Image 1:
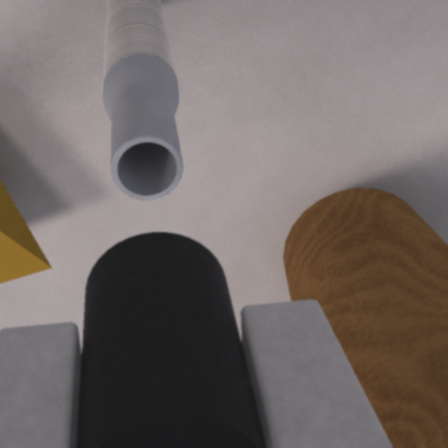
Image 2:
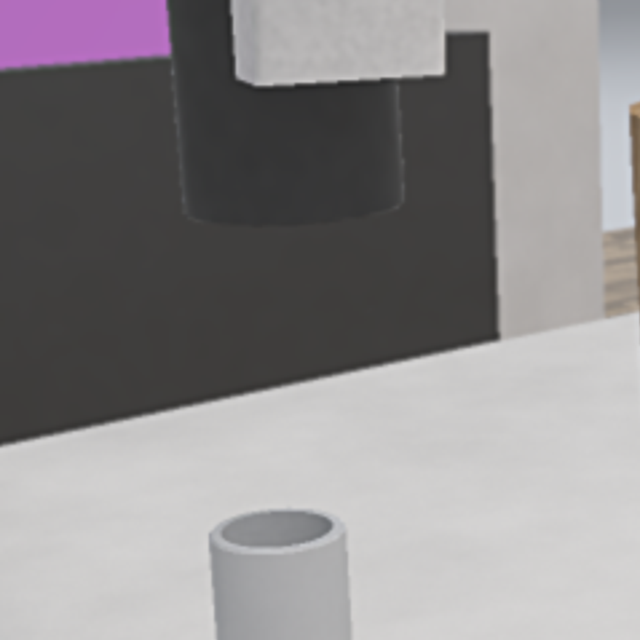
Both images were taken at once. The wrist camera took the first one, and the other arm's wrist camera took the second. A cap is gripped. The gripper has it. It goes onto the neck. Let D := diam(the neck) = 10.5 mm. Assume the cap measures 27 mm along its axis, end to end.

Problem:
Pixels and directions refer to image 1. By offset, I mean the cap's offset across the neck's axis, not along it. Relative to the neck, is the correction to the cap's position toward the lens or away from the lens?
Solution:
Toward the lens
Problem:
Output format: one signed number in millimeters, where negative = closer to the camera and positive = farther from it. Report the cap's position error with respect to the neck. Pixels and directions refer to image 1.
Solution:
2.9
